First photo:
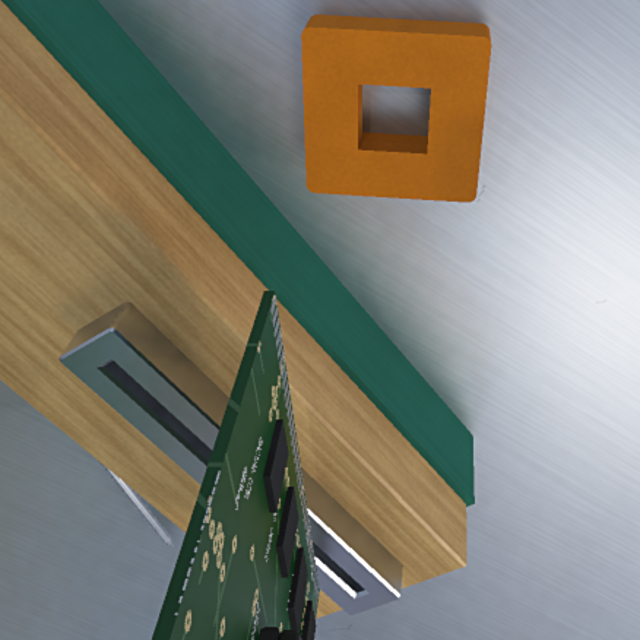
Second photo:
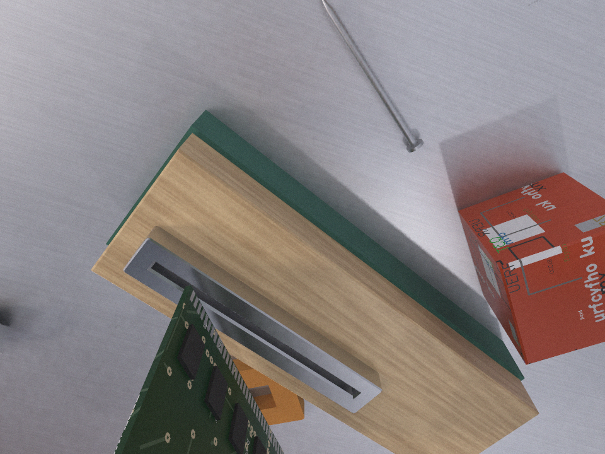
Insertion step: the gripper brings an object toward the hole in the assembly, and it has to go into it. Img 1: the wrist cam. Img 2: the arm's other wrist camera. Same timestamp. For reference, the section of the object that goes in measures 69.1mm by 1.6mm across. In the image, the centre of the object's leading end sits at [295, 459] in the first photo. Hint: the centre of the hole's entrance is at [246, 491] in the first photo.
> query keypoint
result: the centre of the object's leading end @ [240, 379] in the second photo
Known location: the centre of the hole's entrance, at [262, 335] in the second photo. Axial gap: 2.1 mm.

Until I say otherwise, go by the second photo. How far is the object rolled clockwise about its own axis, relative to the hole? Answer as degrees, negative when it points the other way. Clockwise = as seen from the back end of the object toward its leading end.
31.8
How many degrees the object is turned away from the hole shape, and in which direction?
31.8° clockwise
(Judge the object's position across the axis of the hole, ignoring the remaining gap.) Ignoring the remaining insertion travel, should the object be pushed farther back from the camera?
No.
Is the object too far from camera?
Yes
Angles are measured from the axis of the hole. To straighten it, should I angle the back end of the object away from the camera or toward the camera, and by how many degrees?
Toward the camera, 2.5 degrees
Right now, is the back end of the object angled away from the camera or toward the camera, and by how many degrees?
Away from the camera, 2.5 degrees
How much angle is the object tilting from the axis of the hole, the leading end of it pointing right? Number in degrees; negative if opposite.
1.0
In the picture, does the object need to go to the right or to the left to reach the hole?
It needs to go to the right.
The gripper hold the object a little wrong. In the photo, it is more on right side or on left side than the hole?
Left side
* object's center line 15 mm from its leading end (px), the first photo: [280, 536]
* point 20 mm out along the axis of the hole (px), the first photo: [216, 598]
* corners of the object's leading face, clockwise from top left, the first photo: [265, 297], [276, 297], [319, 584], [310, 584]
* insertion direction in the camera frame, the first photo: [0.06, -0.51, 0.86]
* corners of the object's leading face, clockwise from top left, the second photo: [187, 290], [193, 288], [282, 450], [278, 451]
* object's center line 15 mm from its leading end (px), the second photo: [232, 425]
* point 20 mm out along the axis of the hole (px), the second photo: [255, 392]
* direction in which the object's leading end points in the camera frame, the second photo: [0.03, -0.48, 0.88]
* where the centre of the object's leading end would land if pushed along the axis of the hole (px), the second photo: [241, 374]
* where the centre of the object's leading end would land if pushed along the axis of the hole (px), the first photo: [298, 449]
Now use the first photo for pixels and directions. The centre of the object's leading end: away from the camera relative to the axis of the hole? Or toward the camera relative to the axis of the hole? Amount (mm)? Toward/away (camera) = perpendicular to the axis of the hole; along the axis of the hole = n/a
13.9 mm toward
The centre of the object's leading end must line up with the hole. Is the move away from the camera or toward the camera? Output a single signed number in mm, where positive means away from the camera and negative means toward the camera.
13.9
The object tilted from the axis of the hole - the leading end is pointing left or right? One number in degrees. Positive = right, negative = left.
-1.4
